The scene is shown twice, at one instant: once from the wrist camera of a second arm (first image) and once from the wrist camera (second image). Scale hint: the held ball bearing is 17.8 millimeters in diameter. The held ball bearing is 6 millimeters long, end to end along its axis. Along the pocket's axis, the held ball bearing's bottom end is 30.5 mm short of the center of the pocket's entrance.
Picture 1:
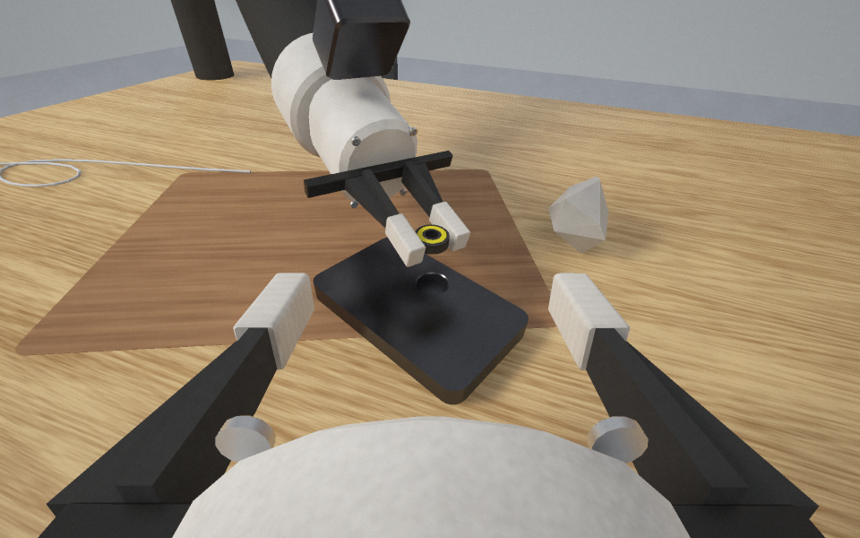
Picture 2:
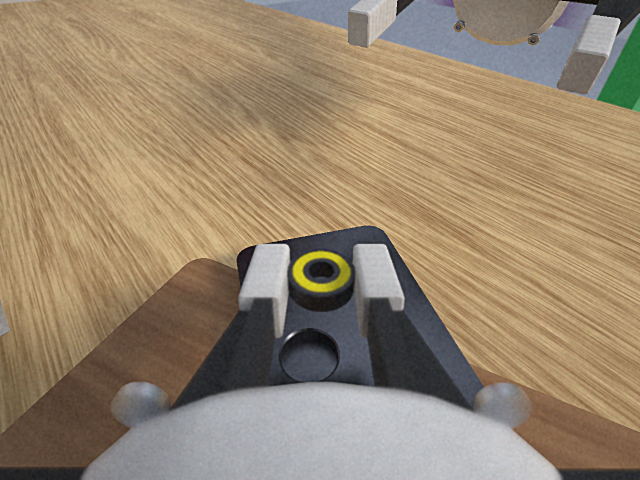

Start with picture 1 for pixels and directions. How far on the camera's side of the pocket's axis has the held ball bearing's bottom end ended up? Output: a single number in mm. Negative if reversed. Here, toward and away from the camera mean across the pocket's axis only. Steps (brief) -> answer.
Picture 1: bottom at (431, 243), pocket at (432, 283)
Picture 2: bottom at (321, 285), pocket at (309, 354)
Let g be the gap along the axis, d the offset away from picture 1's camera, and s the offset to the right in picture 1
s ≈ -1.6 mm
In picture 1 it looks 20.4 mm out along the axis: 0.75 g + 0.66 d = 20.4
In picture 2 it looks 17.4 mm out along the axis: 0.51 g - 0.69 d + 0.51 s = 17.4
Solving: g = 30.6 mm, d = -3.8 mm
=> 3.8

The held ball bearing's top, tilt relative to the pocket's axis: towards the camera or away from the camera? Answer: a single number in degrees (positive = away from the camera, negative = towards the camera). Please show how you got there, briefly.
If it were straight, the held ball bearing would be seen about 55° from end-on
It's seen about 53° from end-on
Its top leans 55 - 53 = 2° towards the camera, so its bottom points away from the camera
=> -2

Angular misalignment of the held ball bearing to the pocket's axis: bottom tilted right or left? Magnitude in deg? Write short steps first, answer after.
Bottom at (431, 243)
10 mm back along its center line: (432, 227)
If it were straight, that would be at (432, 227)
The difference has a component of 0.2 px right
At about 2.01 px/mm, that's 0.2 / 2.01 = 0.1 mm
Its top leans asin(0.1 / 10) = 1° that way, so its bottom points left
=> 1 degree left

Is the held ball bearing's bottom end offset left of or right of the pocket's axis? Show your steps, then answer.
Bottom at (431, 243), pocket at (432, 283)
Gap along the axis ≈ 30.5 mm
Pushed straight in, it lands at (429, 287)
Its miss has a component of 2.8 px left
Scale that way ≈ 1.75 px/mm
Offset = 2.8 / 1.75 = 1.6 mm
=> left
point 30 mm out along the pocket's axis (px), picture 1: (434, 240)
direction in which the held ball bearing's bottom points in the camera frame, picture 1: [-0.04, 0.75, 0.66]
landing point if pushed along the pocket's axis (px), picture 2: (320, 347)
